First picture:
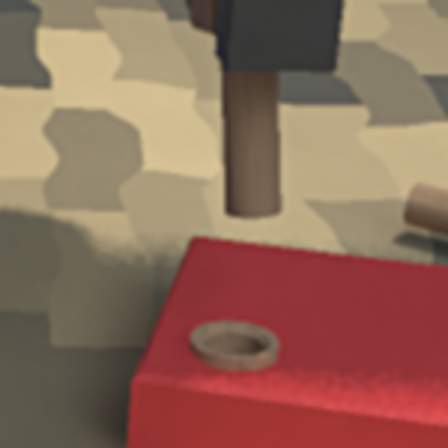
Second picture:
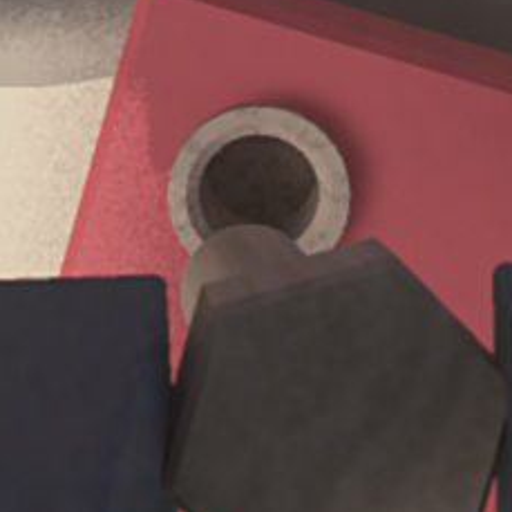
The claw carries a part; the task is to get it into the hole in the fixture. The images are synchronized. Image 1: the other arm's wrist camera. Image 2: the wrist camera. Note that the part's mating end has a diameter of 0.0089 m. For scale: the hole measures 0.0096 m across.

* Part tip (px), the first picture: (253, 212)
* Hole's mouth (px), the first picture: (234, 340)
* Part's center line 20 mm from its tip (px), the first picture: (249, 87)
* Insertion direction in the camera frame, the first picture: [-0.02, 0.91, 0.41]
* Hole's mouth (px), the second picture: (258, 196)
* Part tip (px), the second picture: (247, 291)
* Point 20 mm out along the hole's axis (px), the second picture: (250, 266)
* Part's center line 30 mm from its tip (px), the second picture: (326, 409)
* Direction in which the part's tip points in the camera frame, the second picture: [-0.18, -0.08, 0.98]
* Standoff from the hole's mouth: 22.5 mm
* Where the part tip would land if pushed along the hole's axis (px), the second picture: (257, 208)
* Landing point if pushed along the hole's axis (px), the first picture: (240, 340)
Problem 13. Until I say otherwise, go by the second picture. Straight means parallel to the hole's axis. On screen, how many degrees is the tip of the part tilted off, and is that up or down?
5°, down
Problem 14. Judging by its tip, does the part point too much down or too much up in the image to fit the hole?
down
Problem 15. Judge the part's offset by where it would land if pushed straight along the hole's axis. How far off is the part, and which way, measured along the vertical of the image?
1.0 mm toward the bottom
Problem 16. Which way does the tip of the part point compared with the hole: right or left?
Left
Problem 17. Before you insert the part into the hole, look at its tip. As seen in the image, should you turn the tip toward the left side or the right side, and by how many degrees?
The right side, 9 degrees
